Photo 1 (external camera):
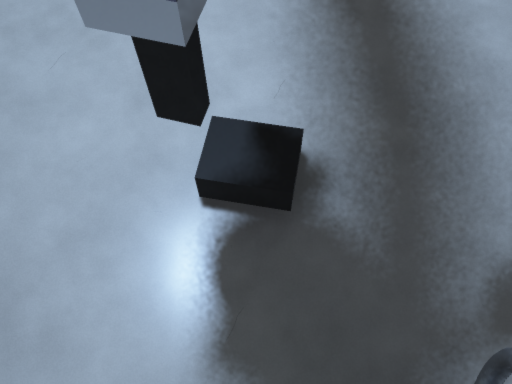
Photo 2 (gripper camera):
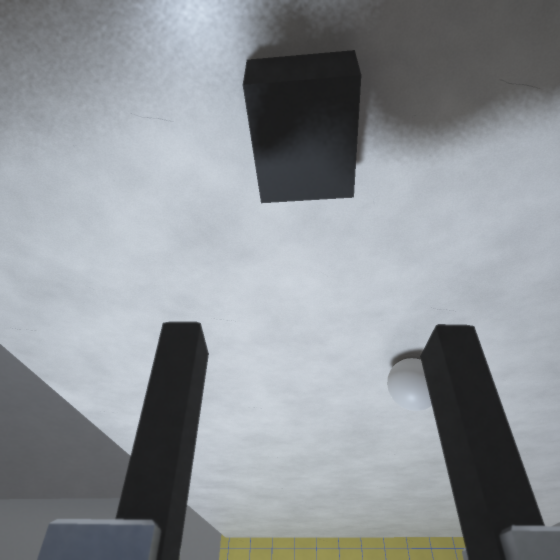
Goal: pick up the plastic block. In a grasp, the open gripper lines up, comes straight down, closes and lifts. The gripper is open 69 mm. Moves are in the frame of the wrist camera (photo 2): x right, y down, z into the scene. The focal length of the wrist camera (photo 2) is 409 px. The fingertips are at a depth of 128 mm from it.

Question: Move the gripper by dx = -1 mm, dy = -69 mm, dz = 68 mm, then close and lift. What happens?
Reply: It's held firmly, and lifts cleanly.

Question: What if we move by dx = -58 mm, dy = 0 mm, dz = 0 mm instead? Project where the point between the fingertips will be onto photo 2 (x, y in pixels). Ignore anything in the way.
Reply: (128, 336)

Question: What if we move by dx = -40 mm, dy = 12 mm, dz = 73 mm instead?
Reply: (220, 339)
